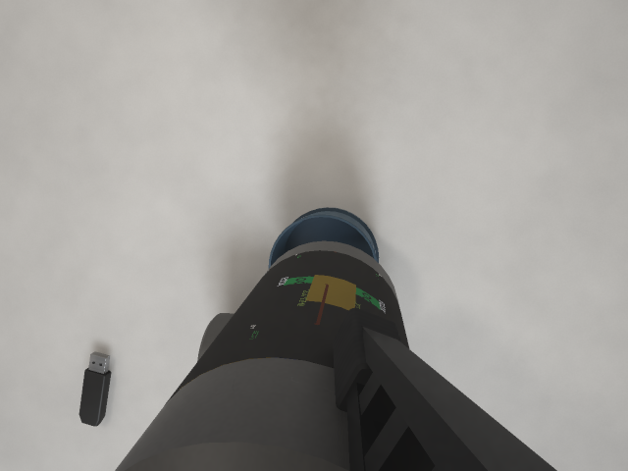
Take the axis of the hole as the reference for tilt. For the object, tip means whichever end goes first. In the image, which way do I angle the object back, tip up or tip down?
Tip down

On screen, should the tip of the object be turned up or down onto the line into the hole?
down

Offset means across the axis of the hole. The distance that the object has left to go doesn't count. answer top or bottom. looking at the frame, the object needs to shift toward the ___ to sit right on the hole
top

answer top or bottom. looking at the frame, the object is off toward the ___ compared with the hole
bottom

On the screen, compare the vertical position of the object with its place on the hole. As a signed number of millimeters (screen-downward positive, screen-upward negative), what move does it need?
-3.7 mm

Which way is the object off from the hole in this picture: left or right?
right
